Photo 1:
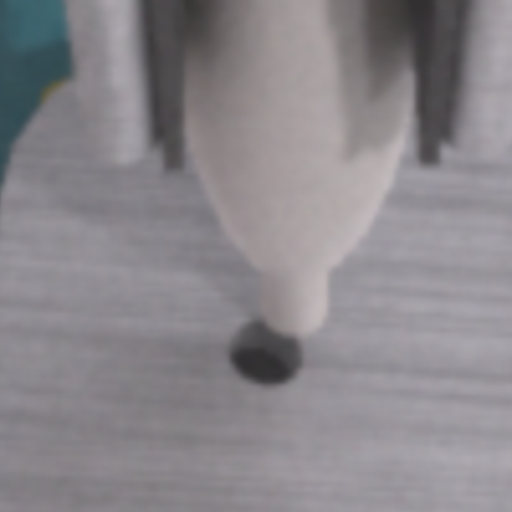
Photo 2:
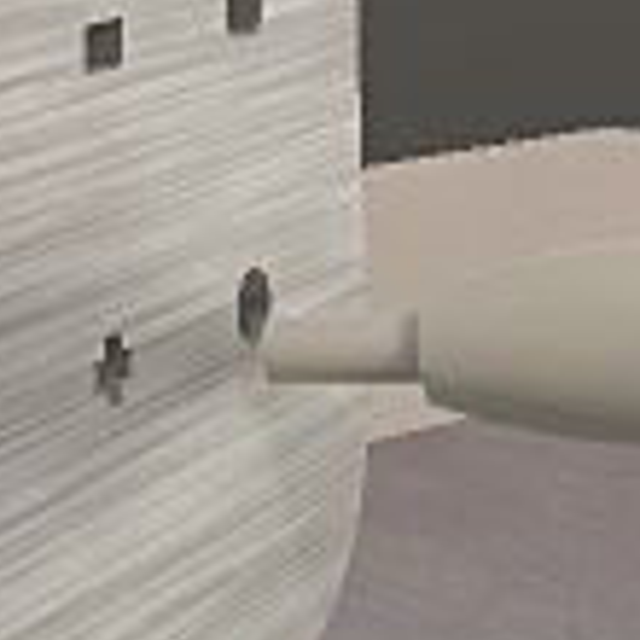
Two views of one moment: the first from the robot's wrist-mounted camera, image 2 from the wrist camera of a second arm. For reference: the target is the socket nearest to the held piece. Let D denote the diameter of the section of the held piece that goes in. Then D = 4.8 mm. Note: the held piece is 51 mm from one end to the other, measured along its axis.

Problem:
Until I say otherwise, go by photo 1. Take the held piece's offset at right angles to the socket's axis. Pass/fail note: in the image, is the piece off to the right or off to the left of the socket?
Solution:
Off to the right

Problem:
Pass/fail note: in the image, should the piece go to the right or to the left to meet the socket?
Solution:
To the left

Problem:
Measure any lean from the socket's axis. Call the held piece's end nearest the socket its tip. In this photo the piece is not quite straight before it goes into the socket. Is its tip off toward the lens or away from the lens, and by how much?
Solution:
Away from the lens, 6°

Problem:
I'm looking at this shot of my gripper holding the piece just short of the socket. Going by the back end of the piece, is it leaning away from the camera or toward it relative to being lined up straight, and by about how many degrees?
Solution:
Toward the camera, 6°

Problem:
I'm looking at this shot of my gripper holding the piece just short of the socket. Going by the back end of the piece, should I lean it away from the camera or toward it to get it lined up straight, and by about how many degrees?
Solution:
Away from the camera, 6°

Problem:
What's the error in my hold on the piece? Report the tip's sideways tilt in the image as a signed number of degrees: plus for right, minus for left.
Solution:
9°

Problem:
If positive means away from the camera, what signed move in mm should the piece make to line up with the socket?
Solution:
-3.1 mm

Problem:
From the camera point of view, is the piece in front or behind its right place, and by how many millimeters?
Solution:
Behind, 3.1 mm

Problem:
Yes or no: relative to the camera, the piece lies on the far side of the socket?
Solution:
Yes
